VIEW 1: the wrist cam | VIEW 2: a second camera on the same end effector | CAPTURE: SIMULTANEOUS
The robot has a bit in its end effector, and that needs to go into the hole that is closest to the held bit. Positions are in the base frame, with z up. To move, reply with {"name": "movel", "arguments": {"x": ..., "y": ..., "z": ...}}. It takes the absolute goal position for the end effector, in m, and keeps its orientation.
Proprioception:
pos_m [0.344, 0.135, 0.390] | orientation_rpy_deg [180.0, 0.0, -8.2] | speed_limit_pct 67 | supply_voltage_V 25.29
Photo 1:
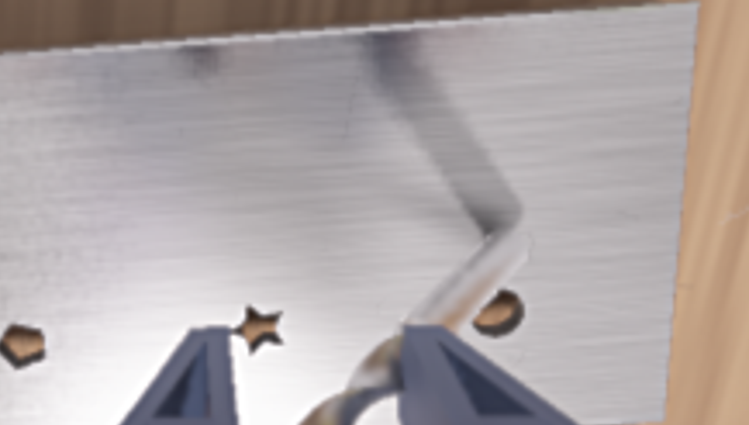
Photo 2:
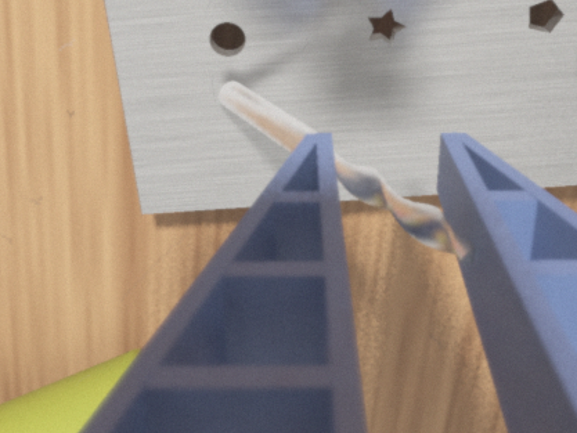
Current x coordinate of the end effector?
0.344
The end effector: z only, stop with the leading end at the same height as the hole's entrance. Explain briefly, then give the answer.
Now at [0.344, 0.135, 0.390]
Move by [0.000, 0.000, -0.002]
x: 0.344 + 0.000 = 0.344
y: 0.135 + 0.000 = 0.135
z: 0.390 - 0.002 = 0.388
Answer: {"name": "movel", "arguments": {"x": 0.344, "y": 0.135, "z": 0.388}}
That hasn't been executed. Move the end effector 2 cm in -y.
{"name": "movel", "arguments": {"x": 0.344, "y": 0.115, "z": 0.390}}
